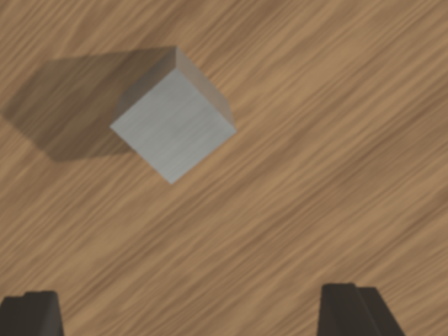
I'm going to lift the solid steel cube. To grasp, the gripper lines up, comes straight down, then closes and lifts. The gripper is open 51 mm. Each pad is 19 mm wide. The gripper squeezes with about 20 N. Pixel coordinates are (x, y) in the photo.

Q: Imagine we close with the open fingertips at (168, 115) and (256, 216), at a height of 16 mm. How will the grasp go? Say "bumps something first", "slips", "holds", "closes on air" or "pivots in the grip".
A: bumps something first
